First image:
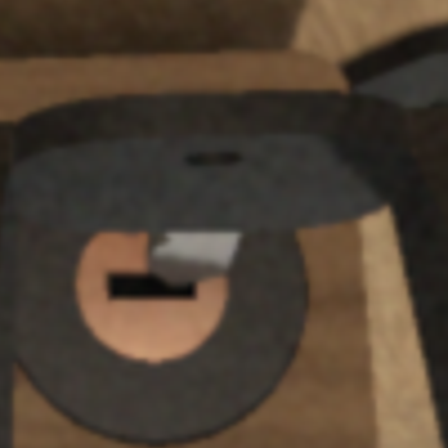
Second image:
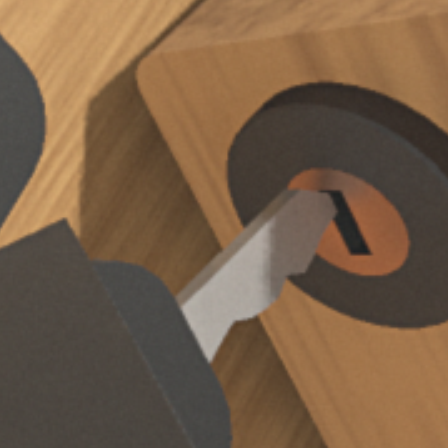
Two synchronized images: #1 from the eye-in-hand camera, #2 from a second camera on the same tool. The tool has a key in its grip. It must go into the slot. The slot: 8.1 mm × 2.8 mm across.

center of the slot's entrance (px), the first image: [151, 285]
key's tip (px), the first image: [180, 272]
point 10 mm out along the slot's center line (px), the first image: [152, 267]
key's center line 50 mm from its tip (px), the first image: [217, 115]
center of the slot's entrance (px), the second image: [345, 222]
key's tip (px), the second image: [324, 202]
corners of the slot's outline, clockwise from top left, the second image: [318, 190], [341, 189], [373, 254], [350, 254]
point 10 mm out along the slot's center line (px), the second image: [291, 284]
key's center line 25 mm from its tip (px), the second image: [170, 357]
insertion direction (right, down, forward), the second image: [0.67, -0.61, 0.42]
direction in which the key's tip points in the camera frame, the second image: [0.70, -0.59, 0.39]
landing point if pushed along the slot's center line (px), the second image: [326, 201]
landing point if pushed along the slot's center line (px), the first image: [180, 272]

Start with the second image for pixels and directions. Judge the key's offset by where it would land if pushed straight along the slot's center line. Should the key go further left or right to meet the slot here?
right

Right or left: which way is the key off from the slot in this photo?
It's off to the left.

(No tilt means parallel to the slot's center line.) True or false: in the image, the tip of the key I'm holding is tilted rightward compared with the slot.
True

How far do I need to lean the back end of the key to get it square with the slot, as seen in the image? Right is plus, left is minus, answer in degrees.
3°

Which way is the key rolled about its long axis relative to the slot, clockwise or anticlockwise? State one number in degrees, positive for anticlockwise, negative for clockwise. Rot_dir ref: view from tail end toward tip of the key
0

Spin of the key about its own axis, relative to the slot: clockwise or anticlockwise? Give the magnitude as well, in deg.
0°

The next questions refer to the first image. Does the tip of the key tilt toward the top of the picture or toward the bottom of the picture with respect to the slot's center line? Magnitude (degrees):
down, 3°

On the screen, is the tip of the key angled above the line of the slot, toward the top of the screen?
No
